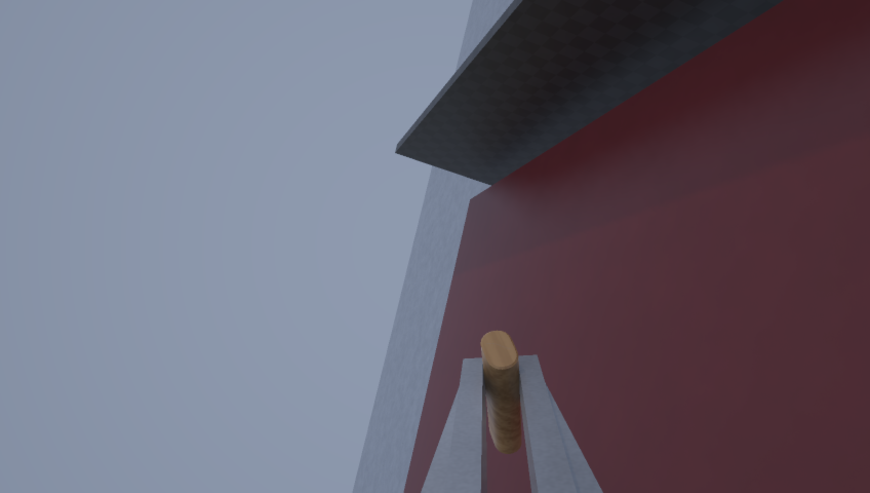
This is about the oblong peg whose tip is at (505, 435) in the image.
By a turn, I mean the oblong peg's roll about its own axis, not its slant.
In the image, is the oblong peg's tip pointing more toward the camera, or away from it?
away
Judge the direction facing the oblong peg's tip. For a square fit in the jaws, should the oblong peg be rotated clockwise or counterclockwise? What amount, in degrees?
16° counterclockwise
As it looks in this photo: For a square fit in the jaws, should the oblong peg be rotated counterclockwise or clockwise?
clockwise
